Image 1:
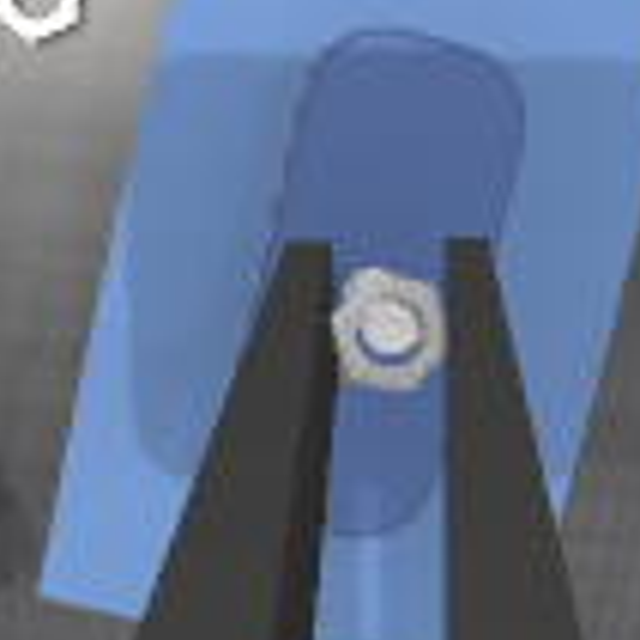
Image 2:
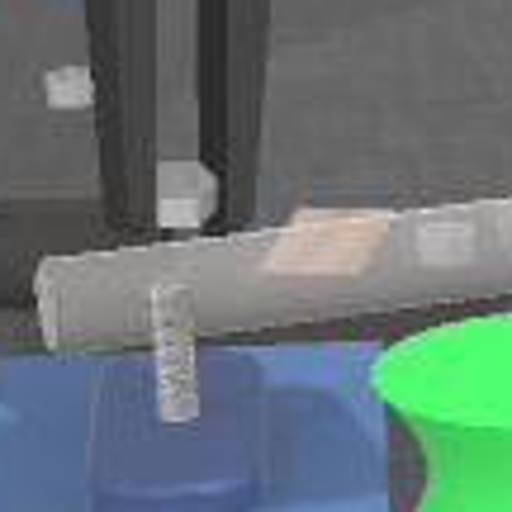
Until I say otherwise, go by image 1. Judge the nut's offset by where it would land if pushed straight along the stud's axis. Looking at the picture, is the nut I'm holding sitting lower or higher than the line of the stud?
higher
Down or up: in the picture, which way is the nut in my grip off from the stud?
up
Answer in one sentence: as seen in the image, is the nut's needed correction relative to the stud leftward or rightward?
Its needed correction is rightward.
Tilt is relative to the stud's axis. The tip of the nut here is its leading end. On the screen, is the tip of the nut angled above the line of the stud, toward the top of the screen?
No
